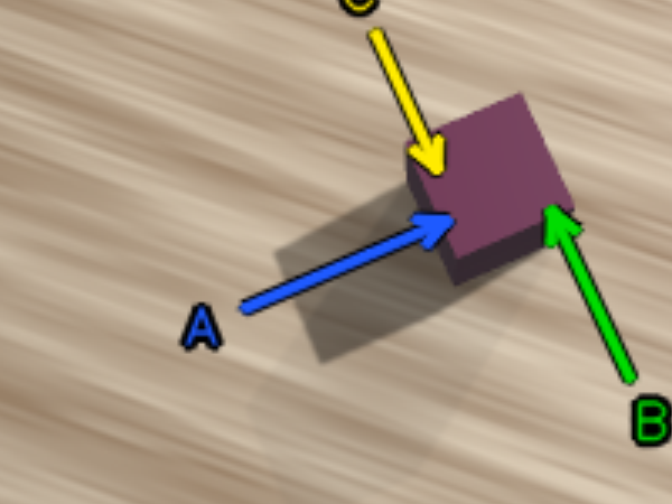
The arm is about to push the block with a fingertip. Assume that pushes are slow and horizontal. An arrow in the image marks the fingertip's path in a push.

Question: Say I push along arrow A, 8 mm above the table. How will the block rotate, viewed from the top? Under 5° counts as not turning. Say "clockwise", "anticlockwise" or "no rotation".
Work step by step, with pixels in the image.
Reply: The push goes from (245, 307) to (446, 221).
In the image, it goes mostly right.
The center of mass is at (486, 193). Projected to the push's height, it's at (484, 202).
The push's line passes through the center of mass.
Pushing right, through the center of mass, slides it with almost no turn.
Answer: no rotation
